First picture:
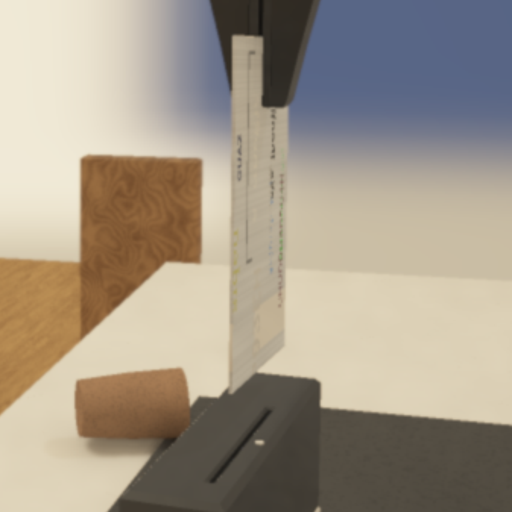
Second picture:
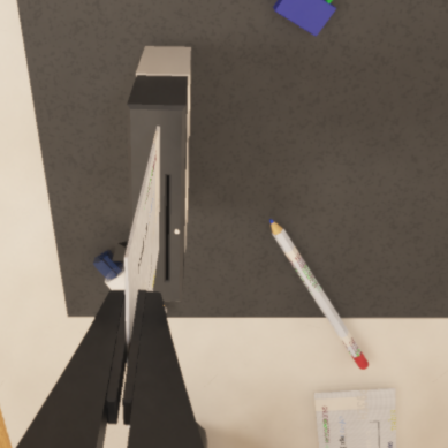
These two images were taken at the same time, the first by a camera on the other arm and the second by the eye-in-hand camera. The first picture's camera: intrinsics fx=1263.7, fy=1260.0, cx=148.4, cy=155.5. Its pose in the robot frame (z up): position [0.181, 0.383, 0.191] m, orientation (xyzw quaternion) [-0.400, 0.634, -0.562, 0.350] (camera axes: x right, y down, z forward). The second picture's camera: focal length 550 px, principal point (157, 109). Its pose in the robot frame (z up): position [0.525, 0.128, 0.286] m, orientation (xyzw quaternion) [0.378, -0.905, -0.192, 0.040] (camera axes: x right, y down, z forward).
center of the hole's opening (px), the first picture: (242, 441)
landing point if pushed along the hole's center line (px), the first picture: (257, 406)
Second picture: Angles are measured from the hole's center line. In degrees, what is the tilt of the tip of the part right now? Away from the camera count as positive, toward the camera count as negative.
+3°
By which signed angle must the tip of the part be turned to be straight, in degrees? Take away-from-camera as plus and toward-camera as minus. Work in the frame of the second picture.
-3°
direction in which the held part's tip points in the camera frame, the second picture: [0.09, -0.33, 0.94]
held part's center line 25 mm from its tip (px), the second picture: (152, 221)
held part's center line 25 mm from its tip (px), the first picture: (259, 273)
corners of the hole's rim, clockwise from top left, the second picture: (166, 177), (169, 177), (168, 279), (165, 279)
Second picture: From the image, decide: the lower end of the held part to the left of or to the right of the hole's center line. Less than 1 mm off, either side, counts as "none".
left
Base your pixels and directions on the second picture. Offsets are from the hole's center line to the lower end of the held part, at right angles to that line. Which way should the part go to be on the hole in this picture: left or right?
right
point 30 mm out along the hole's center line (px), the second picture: (162, 276)
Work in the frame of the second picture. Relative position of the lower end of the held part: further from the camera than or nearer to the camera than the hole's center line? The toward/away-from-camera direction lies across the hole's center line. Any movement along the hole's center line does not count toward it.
nearer
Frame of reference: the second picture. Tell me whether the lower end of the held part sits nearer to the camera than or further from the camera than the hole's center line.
nearer
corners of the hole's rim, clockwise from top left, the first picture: (267, 408), (271, 408), (214, 480), (208, 479)
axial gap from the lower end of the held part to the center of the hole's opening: 1.02 cm
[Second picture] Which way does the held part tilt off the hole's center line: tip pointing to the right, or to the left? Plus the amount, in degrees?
1 degree right
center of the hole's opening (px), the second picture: (167, 230)
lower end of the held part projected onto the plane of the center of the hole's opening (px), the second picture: (160, 176)
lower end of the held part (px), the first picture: (258, 368)
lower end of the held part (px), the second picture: (158, 188)
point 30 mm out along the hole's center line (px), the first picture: (244, 319)
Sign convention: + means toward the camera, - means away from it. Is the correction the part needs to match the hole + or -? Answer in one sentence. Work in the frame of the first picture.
The correction is +.
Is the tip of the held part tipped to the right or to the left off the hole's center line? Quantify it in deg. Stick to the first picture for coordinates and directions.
0 degrees
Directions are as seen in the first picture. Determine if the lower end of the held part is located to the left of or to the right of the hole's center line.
right
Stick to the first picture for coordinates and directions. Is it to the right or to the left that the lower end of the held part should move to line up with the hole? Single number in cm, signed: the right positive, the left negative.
-0.37
